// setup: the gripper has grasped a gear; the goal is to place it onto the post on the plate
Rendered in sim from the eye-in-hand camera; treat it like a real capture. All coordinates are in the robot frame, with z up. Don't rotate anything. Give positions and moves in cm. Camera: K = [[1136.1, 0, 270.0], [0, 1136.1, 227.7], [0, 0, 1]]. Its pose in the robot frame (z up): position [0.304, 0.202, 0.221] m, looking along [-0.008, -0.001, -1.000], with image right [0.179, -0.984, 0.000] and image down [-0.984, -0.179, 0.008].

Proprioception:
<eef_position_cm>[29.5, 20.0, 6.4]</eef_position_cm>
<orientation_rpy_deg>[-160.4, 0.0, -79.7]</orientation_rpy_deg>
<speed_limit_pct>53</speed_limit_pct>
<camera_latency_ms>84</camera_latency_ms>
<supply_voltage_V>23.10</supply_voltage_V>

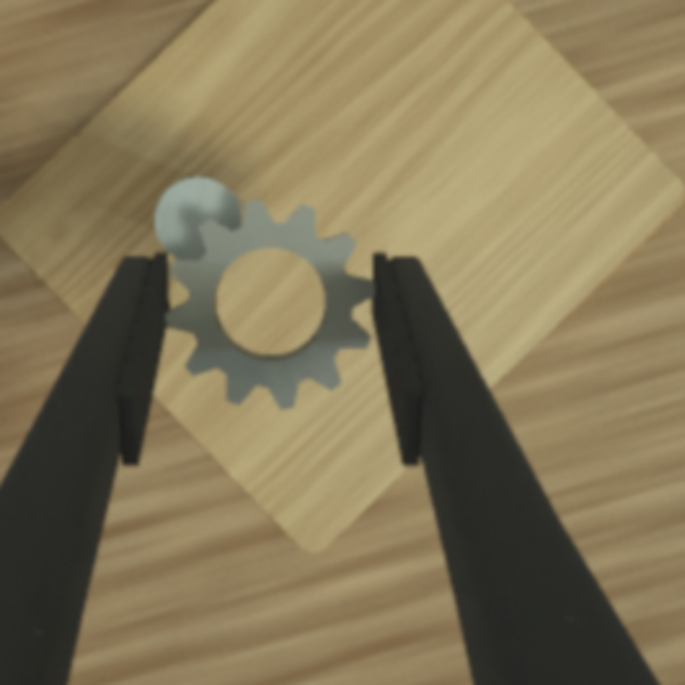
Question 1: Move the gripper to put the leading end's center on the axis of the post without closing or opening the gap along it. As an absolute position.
[30.4, 21.2, 6.4]
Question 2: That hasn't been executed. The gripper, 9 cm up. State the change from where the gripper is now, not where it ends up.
[0.0, 0.0, 9.0]
